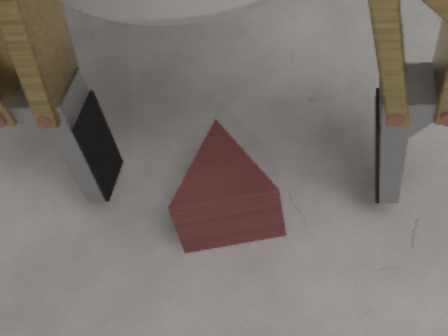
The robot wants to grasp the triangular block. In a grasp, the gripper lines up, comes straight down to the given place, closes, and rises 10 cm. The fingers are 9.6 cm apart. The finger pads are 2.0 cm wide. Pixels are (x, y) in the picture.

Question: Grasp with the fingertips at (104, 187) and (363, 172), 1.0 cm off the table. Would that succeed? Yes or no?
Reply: Yes
